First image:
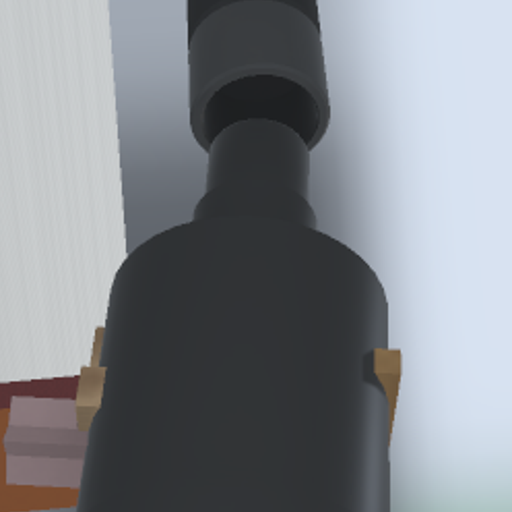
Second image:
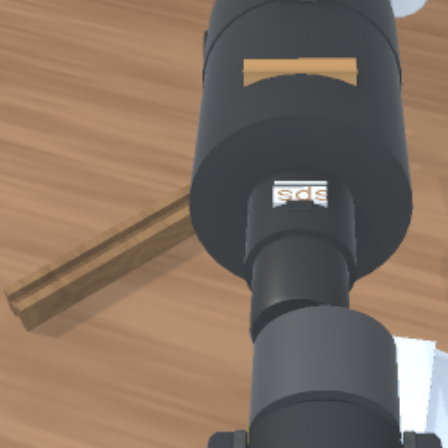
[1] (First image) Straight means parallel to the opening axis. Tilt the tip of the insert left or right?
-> Left

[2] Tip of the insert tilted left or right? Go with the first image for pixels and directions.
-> Right

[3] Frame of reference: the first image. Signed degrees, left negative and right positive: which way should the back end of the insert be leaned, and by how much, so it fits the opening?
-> +6°

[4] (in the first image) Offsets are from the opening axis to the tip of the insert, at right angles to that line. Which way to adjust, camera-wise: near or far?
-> Near.

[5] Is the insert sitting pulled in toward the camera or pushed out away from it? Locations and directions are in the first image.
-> Pushed out away from the camera, 3.1 mm.
